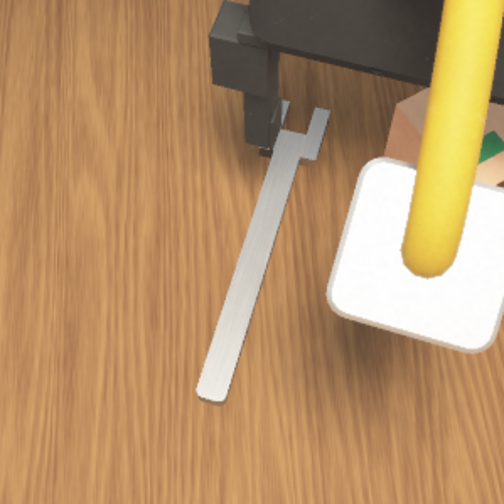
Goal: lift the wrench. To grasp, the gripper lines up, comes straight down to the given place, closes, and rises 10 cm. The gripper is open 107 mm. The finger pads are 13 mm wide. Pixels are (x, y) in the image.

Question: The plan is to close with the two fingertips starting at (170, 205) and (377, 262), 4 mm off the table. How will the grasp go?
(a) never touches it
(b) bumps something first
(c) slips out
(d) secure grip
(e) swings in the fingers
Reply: d
